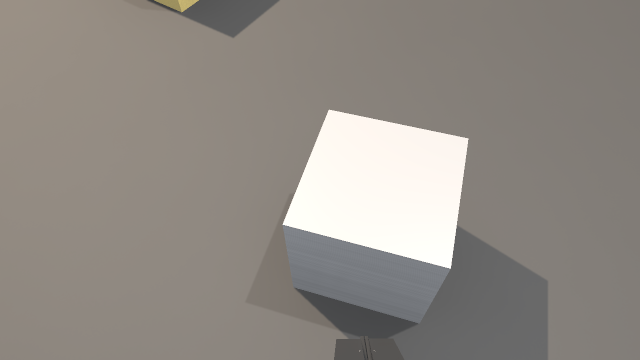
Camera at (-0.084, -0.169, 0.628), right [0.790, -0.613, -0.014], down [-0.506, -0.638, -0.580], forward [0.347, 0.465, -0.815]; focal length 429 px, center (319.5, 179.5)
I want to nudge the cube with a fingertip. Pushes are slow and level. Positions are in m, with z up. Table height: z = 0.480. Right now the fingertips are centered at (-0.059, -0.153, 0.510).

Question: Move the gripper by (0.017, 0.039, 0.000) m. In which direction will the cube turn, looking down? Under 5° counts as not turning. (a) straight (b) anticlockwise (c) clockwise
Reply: c

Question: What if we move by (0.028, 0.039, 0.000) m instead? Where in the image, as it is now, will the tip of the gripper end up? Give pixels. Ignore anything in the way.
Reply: (350, 200)
